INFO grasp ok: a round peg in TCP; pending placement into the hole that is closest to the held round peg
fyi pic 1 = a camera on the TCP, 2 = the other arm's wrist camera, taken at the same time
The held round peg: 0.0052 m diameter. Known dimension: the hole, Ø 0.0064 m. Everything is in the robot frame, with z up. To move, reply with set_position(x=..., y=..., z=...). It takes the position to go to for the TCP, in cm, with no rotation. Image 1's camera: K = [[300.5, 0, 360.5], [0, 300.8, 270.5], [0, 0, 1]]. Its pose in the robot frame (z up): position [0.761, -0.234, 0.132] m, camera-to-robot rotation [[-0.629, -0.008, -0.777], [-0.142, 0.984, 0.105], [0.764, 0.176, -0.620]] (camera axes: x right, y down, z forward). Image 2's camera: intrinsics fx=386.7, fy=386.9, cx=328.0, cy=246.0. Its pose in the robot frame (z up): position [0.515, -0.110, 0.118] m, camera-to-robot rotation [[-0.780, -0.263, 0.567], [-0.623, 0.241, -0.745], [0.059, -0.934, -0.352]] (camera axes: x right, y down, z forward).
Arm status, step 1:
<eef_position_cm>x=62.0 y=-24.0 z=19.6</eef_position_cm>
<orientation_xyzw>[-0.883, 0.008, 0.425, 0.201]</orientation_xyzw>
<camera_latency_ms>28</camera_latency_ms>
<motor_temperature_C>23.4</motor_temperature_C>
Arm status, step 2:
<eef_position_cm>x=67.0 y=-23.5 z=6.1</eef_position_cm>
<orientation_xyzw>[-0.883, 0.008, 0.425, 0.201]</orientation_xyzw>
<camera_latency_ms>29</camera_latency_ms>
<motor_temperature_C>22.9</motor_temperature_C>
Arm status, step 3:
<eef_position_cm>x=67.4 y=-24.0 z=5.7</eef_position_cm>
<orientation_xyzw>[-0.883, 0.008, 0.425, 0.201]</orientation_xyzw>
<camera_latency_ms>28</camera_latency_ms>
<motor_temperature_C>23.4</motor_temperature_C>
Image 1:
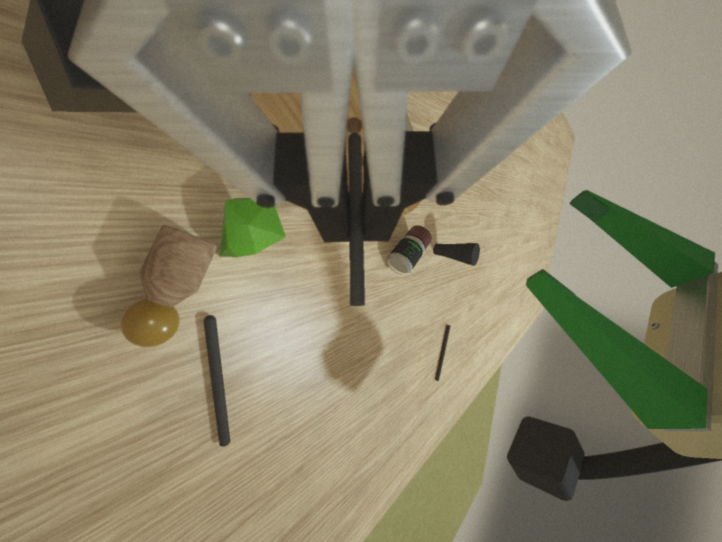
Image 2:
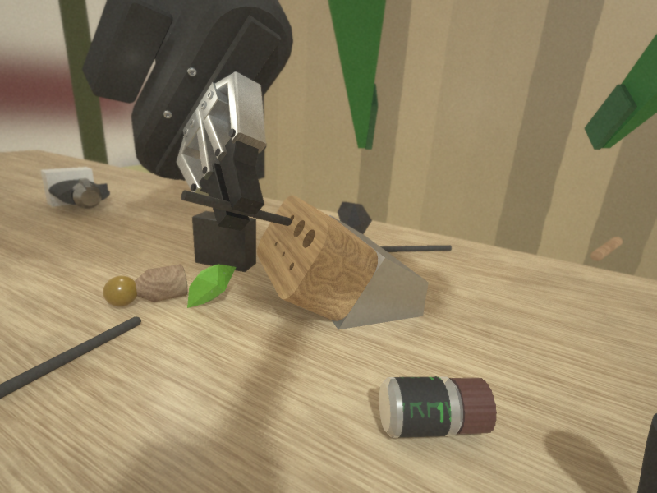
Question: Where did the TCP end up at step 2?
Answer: x=67.0 y=-23.5 z=6.1
